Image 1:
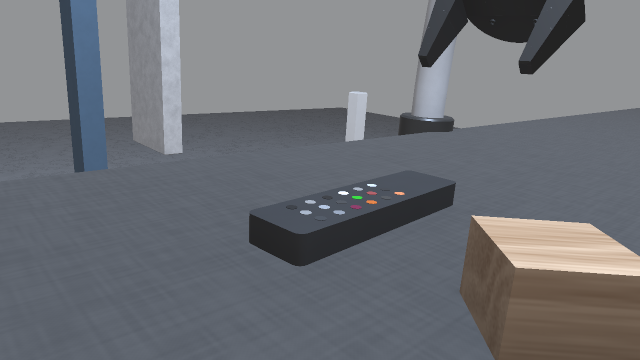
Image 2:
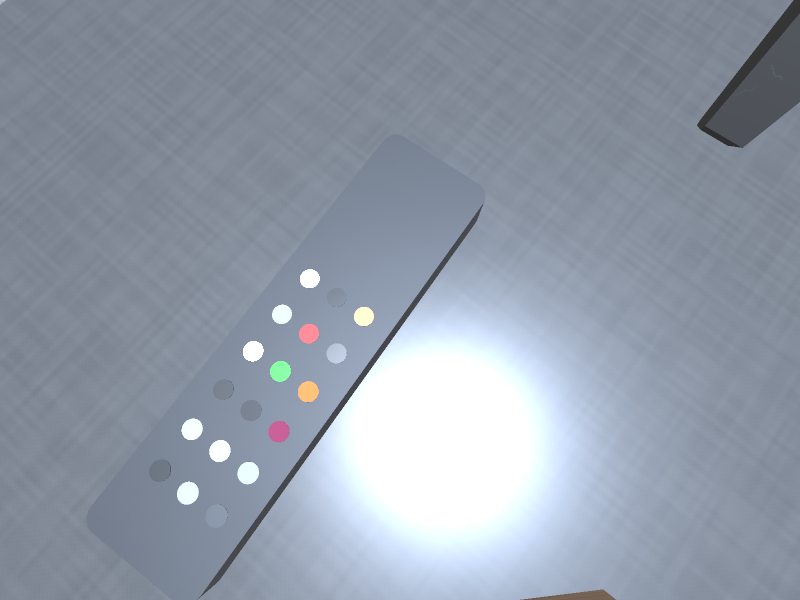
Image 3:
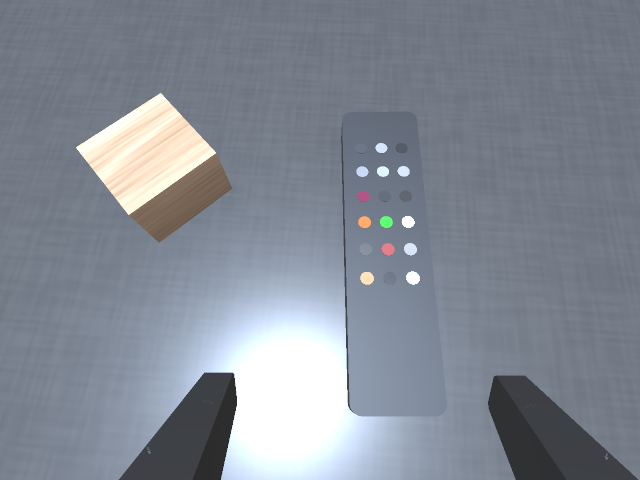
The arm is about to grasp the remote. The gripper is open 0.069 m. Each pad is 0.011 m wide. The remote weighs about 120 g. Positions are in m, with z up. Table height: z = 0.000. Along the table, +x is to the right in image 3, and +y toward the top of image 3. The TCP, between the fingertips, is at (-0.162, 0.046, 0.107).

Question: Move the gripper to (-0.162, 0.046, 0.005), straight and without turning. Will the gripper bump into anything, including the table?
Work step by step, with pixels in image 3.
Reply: Path of the gripper's tip: (362, 388) to (345, 391)
Height above the table: 0.107 m to 0.005 m
After 0.087 m, a finger hits the remote at (436, 402).
Answer: Yes.
